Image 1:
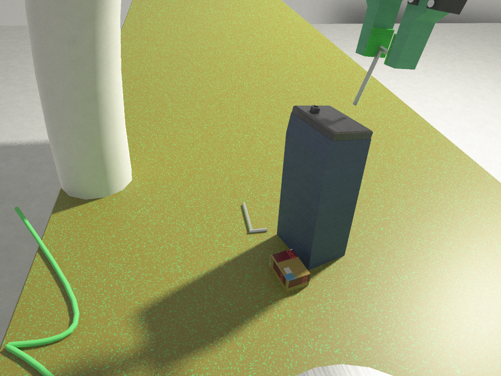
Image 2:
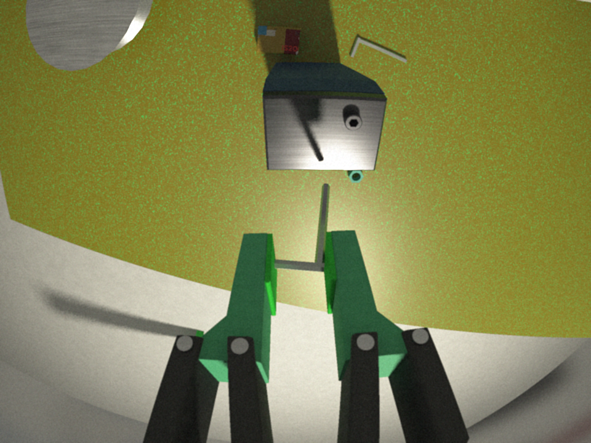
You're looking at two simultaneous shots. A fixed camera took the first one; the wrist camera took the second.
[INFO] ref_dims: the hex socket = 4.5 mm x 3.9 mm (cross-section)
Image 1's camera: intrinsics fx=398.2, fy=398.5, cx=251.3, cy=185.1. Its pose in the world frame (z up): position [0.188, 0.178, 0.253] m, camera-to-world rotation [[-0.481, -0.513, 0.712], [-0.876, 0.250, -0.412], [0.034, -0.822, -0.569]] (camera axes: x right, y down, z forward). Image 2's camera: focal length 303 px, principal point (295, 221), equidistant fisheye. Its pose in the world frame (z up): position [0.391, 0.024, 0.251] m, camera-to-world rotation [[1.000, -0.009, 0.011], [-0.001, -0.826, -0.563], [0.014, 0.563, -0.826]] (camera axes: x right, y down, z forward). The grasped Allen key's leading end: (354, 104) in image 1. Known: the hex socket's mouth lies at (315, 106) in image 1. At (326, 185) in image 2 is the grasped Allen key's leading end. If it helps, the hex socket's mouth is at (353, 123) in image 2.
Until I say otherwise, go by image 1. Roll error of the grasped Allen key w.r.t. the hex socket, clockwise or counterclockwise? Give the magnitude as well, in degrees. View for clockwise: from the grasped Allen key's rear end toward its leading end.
Hard to tell from this view: somewhere between 23 degrees clockwise and 7 degrees counterclockwise. A closer look or another angle would help.
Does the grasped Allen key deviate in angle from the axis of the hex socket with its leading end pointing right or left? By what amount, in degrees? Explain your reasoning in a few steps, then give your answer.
Leading end at (354, 104)
30 mm back along its center line: (371, 69)
If it were straight, that would be at (366, 67)
The difference has a component of 4.8 px right
At about 1.35 px/mm, that's 4.8 / 1.35 = 3.6 mm
Its rear end leans asin(3.6 / 30) = 7° that way, so its leading end points left
So: Left, 7 degrees
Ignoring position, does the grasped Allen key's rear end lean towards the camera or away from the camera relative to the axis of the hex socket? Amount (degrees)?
Towards, 4 degrees
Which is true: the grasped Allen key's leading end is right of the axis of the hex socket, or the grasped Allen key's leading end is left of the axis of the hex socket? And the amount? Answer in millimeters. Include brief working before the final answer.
Leading end at (354, 104), hex socket at (315, 106)
Gap along the axis ≈ 5.7 mm
Pushed straight in, it lands at (352, 111)
Its miss has a component of 36.3 px right
Scale that way ≈ 1.27 px/mm
Offset = 36.3 / 1.27 = 28.6 mm
So: Right, 28.6 mm
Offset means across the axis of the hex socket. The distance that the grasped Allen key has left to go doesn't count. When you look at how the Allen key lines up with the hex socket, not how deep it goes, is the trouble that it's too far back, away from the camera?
Yes
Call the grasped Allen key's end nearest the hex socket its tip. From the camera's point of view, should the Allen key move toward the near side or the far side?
Toward the near side.
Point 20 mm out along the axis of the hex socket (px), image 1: (322, 81)
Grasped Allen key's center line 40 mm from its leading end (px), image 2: (320, 254)
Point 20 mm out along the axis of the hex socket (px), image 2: (362, 146)
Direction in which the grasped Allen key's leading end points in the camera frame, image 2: [0.12, -0.71, 0.69]
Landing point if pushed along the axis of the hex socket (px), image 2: (324, 178)
